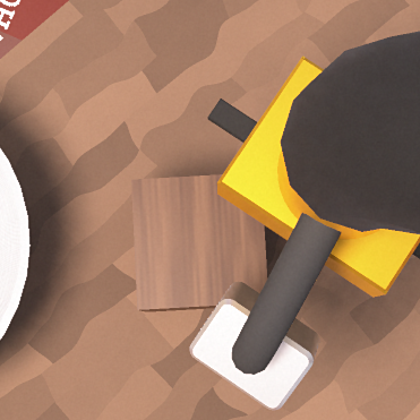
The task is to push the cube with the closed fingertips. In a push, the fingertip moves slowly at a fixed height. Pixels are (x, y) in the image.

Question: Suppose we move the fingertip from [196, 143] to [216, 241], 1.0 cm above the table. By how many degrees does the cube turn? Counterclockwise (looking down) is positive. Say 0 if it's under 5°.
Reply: -37
